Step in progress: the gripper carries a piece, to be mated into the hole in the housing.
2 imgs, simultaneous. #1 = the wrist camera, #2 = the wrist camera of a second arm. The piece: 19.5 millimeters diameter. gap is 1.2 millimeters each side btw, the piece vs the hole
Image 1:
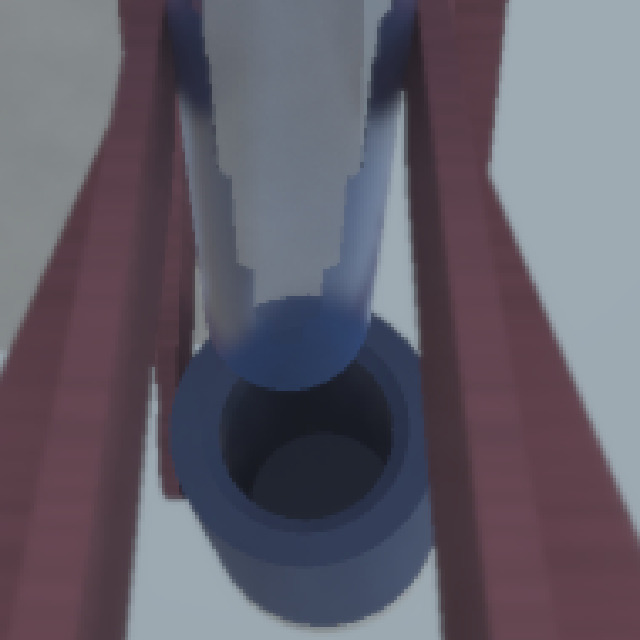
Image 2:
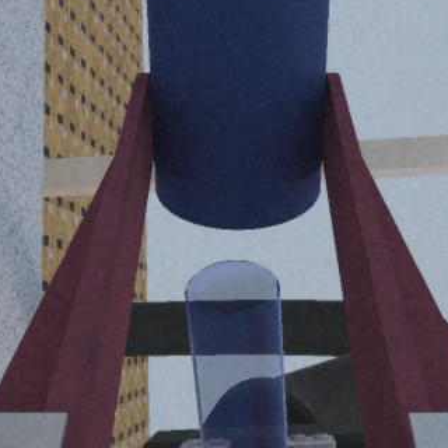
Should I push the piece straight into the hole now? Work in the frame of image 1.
Not yet. Swing the piece's rear end 4 degrees to the left, pivoting on its tip. Move the piece 1 mm to the right and 10 mm toward the bottom of the picture. Then slide it straight in.
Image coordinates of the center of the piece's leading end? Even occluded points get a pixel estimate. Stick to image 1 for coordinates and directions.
(287, 311)
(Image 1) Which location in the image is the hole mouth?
(305, 427)
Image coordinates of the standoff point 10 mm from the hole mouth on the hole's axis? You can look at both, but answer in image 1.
(300, 409)
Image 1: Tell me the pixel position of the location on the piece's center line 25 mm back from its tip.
(288, 248)
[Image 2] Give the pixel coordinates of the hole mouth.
(238, 184)
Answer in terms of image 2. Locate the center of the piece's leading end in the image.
(232, 285)
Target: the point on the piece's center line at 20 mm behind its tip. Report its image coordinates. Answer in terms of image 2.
(238, 361)
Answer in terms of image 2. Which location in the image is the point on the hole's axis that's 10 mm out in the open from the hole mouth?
(238, 225)
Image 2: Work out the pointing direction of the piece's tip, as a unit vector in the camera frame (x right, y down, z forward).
[-0.06, -0.90, -0.43]
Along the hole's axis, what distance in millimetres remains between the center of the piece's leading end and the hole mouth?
18 mm
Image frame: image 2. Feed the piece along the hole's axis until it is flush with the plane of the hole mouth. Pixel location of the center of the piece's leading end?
(231, 210)
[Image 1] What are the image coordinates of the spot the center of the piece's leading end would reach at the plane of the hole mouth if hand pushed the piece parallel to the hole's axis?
(296, 349)
